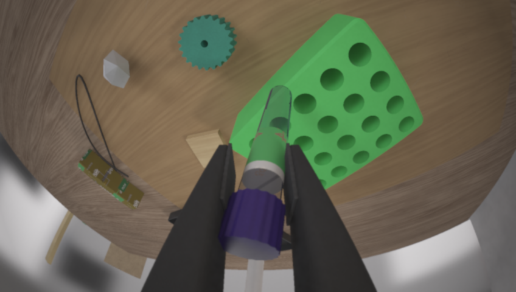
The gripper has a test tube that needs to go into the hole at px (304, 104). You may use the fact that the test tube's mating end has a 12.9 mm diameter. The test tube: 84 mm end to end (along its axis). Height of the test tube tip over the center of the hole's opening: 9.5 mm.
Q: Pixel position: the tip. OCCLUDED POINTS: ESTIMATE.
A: (280, 95)
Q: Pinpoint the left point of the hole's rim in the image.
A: (293, 105)
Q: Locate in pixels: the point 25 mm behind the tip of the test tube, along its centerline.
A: (276, 118)
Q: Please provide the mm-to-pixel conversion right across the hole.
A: 1.6
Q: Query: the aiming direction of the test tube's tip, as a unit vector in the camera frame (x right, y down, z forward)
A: [0.18, -0.63, 0.76]
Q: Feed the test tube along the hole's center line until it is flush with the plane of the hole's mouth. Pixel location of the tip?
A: (280, 88)
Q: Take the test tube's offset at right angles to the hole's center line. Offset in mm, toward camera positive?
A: 13 mm
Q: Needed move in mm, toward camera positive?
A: -13 mm
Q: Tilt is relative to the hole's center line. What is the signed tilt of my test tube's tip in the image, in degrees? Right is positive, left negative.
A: 5°
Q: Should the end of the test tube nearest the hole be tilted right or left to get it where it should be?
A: left
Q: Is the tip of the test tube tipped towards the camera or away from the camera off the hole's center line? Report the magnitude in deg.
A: 2° away
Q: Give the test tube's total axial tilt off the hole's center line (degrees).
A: 6
